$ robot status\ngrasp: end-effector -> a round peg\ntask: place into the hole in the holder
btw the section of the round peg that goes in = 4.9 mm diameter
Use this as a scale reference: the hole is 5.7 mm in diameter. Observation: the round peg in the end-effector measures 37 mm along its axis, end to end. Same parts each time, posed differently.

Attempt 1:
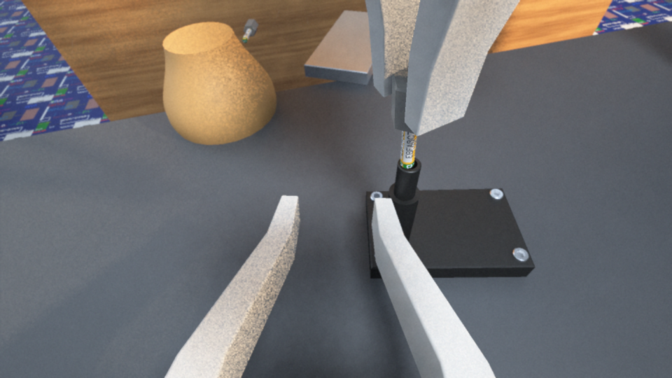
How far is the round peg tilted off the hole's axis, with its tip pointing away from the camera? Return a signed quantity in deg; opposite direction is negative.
6

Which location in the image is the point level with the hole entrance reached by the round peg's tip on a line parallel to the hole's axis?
(406, 164)

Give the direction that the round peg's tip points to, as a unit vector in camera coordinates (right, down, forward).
[0.13, 0.57, 0.82]

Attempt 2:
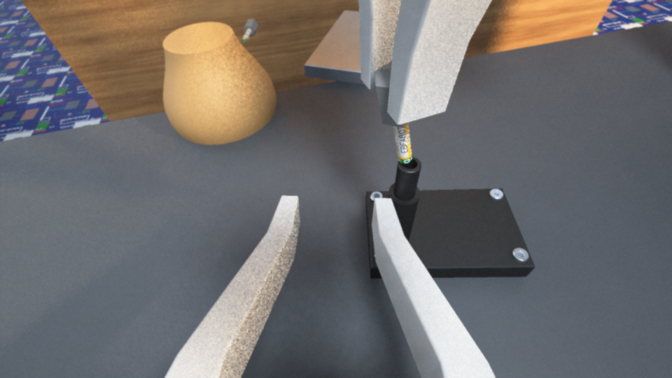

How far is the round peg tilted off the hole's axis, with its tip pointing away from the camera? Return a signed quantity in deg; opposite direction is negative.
6

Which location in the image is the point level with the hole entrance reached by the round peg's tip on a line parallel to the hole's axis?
(404, 161)

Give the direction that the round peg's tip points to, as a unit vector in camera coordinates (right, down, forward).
[0.25, 0.58, 0.78]

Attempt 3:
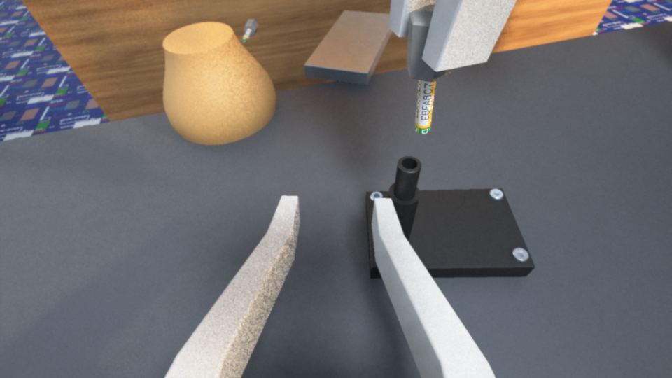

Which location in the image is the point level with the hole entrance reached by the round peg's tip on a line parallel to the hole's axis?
(415, 161)

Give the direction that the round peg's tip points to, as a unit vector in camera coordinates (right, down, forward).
[0.13, 0.63, 0.76]

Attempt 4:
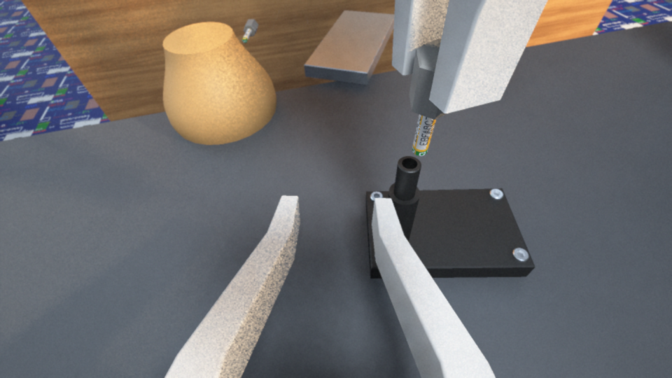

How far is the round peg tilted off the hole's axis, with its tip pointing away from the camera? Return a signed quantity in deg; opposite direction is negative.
10

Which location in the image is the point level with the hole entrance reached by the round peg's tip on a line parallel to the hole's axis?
(414, 174)

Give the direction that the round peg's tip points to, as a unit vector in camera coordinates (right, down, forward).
[0.08, 0.50, 0.86]

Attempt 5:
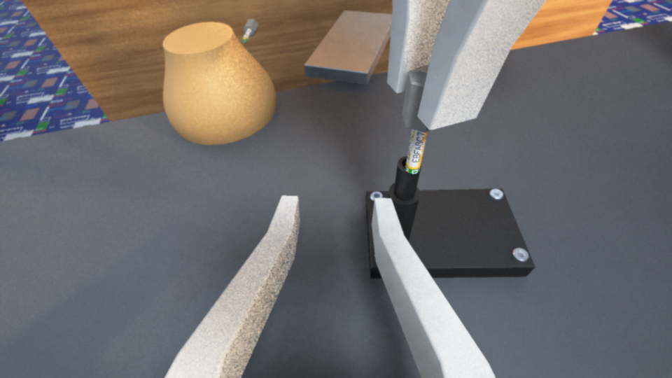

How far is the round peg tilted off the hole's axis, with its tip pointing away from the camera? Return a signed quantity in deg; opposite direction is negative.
-1

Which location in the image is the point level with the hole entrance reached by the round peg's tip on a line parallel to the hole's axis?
(412, 170)

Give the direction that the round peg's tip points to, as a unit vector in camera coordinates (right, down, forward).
[0.04, 0.66, 0.75]

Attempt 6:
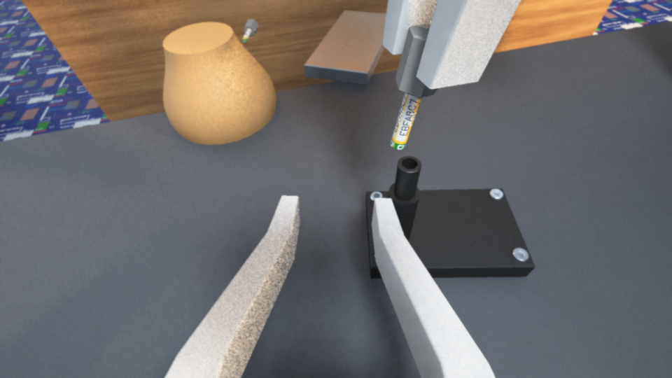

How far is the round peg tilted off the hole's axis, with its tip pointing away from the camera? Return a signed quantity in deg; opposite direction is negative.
-5

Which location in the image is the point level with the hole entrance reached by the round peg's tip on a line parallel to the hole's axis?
(394, 169)

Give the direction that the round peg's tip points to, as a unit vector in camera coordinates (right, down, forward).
[-0.11, 0.68, 0.73]

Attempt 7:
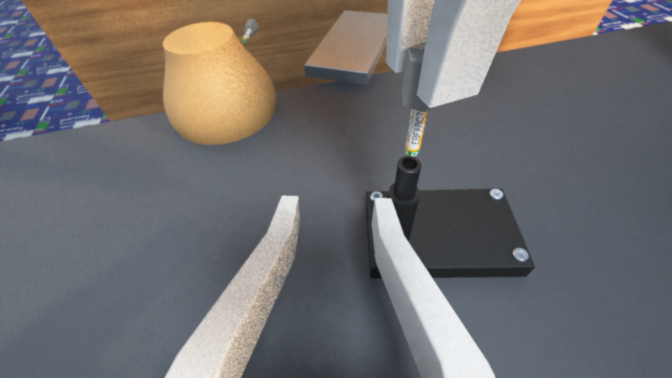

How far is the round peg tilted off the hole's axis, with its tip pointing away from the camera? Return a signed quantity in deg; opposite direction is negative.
0

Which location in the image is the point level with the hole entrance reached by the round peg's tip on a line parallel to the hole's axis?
(409, 163)

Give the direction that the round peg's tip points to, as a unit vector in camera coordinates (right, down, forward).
[0.05, 0.64, 0.77]
